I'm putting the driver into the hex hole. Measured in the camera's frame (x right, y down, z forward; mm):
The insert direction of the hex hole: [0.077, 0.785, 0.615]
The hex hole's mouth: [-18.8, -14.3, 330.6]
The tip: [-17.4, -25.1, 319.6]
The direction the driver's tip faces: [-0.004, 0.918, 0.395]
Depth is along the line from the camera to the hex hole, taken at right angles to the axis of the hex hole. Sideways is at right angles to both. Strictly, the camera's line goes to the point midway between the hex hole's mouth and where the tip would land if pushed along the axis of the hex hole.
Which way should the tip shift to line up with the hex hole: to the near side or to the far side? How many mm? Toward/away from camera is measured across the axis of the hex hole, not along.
far side, 2 mm
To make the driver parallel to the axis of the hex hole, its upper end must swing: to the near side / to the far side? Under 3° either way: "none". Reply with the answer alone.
near side
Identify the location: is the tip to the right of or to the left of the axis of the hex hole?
right
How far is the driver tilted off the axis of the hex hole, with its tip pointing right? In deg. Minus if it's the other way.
-6
